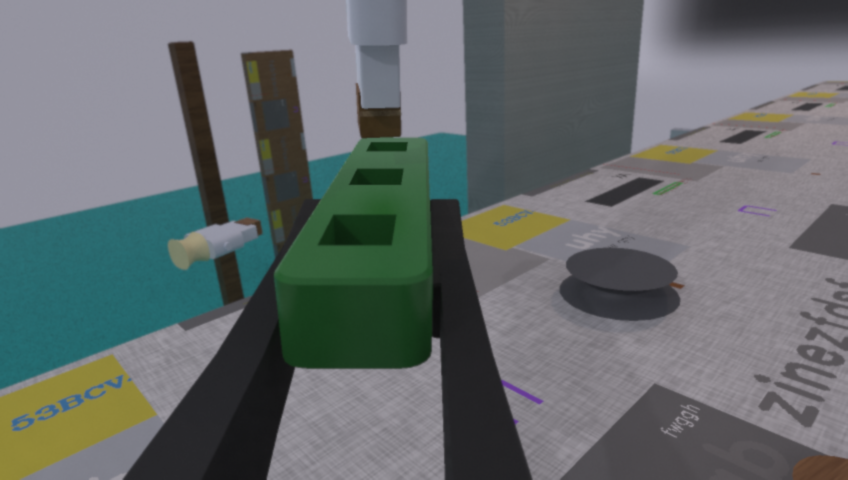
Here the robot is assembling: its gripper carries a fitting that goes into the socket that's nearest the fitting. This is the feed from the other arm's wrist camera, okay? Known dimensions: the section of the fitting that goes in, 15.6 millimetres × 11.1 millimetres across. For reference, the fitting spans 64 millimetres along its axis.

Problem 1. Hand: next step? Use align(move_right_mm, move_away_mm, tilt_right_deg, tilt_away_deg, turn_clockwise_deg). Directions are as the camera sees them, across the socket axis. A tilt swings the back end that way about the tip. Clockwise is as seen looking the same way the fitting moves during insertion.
align(-0.6, -12.3, 0, 5, 9)

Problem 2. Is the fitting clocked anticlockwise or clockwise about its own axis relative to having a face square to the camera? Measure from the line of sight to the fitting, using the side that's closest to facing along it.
anticlockwise

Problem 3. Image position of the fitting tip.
x=378, y=131

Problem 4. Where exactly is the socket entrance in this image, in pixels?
x=377, y=176

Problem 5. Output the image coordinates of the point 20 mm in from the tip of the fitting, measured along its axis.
x=376, y=57

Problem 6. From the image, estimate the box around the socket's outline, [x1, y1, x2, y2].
[348, 168, 403, 184]

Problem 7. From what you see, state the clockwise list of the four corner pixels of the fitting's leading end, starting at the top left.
x=358, y=125, x=394, y=124, x=400, y=136, x=361, y=138

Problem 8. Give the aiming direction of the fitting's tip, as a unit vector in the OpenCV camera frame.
[0.00, 0.90, 0.43]

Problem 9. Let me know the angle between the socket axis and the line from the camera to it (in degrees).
76

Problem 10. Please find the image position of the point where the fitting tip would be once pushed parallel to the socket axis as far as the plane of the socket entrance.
x=379, y=165

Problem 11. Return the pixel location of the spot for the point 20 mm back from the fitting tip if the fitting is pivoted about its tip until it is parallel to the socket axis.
x=376, y=56

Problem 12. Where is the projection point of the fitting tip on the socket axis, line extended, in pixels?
x=376, y=138
